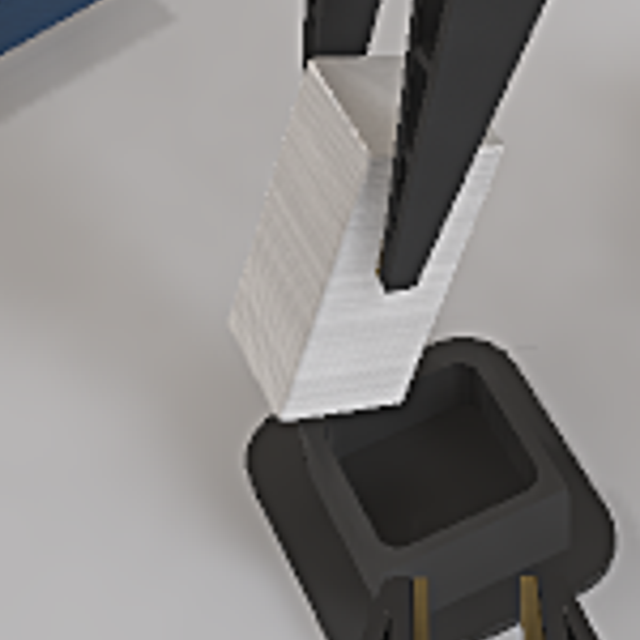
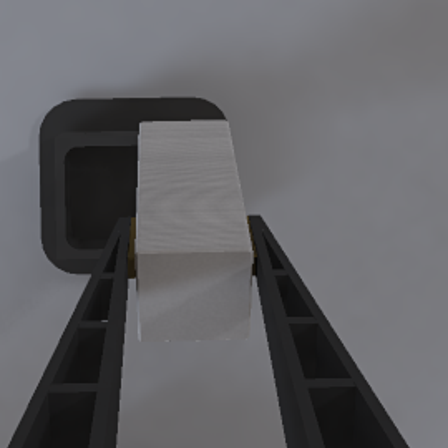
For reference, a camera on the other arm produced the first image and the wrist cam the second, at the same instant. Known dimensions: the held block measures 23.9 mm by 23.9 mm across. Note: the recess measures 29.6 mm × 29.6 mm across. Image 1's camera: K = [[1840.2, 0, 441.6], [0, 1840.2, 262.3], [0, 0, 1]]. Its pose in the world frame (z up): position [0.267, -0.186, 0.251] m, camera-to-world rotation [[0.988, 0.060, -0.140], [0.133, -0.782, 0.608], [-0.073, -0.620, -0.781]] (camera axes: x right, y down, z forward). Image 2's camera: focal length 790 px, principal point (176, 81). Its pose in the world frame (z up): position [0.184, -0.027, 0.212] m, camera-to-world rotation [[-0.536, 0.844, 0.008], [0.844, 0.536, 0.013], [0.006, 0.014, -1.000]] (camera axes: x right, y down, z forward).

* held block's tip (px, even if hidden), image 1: (314, 363)
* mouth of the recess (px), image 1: (429, 452)
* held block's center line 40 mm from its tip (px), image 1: (376, 186)
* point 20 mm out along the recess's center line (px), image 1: (419, 385)
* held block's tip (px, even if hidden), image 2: (184, 158)
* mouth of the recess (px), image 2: (116, 197)
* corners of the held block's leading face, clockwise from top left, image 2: (140, 122), (226, 120), (225, 193), (143, 195)
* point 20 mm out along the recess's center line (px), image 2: (111, 209)
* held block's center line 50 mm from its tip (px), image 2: (192, 276)
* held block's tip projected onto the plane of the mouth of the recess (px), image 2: (183, 154)
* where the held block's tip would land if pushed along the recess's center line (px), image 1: (321, 397)
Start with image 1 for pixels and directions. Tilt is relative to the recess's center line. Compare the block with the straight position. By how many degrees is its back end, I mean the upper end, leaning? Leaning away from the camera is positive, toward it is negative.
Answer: +8°
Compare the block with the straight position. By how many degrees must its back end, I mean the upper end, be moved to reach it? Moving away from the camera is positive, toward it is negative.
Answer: -8°
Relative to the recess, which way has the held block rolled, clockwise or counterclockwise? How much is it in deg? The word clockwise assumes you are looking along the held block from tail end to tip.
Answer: 0°
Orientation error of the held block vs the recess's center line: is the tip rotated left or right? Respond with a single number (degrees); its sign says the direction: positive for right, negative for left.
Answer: -23
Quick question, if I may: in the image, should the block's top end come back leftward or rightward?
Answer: It should come back 23° leftward.
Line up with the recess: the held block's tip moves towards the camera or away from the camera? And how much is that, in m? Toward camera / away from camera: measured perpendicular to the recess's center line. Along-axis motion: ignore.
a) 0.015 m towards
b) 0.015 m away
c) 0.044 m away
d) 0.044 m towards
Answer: a
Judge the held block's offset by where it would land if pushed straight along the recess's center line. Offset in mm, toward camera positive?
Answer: -15 mm
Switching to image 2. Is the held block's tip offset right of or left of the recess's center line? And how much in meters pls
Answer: right, 0.019 m
